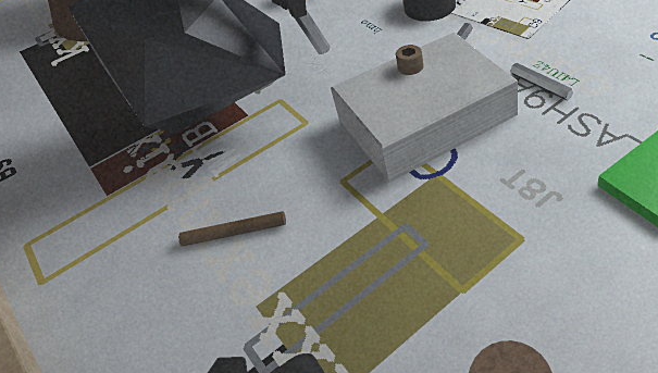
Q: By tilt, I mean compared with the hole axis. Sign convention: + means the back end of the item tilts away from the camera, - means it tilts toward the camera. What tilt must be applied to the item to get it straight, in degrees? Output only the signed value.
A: -7

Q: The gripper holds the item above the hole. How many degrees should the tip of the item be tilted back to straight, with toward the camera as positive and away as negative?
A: -7°

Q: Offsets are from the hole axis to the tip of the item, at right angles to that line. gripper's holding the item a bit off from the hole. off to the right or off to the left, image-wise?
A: to the left

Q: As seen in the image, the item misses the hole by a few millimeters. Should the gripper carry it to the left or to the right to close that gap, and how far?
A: To the right, 38.3 mm

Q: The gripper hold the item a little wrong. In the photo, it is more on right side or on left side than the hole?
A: Left side

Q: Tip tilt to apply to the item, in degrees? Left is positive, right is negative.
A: +18°

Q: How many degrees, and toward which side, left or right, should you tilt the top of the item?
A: 18 degrees, right

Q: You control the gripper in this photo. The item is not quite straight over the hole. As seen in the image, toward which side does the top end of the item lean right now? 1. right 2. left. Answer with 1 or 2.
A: 2
